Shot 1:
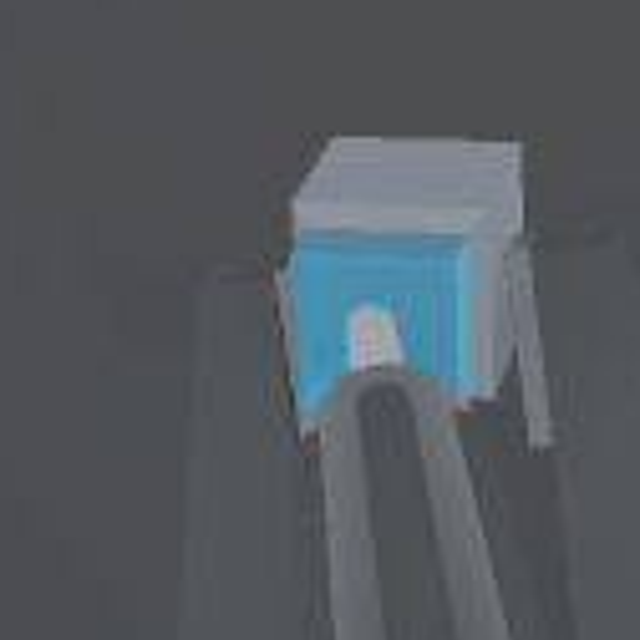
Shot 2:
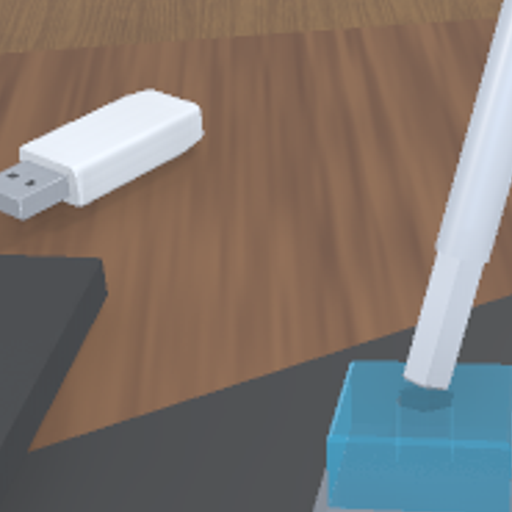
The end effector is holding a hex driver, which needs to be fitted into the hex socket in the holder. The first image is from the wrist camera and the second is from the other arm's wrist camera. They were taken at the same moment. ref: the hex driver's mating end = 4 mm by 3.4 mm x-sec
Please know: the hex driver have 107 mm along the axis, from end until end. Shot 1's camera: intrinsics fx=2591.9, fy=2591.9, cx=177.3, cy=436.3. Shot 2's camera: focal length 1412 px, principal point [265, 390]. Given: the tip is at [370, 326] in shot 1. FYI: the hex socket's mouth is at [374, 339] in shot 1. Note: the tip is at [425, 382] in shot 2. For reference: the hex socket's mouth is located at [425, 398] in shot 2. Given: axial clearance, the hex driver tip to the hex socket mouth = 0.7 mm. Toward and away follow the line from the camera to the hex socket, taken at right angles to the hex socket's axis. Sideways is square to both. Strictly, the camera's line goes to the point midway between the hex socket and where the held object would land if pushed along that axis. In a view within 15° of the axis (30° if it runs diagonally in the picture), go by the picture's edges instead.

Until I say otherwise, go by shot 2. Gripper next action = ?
Swing the hex driver's back end 15.3° to the left and 9.2° nearer to the camera, pivoting on its tip. Shift the hex driver 1 mm nearer to the camera. Then push it straight in.
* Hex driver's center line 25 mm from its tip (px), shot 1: [384, 413]
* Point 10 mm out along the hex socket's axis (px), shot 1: [346, 394]
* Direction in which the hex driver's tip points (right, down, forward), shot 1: [0.03, -0.28, 0.96]
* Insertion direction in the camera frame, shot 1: [0.27, -0.44, 0.85]
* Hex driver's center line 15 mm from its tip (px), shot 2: [480, 188]
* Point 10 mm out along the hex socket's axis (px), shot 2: [425, 272]
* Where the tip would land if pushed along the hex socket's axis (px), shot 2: [425, 390]
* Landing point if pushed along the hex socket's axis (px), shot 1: [372, 322]
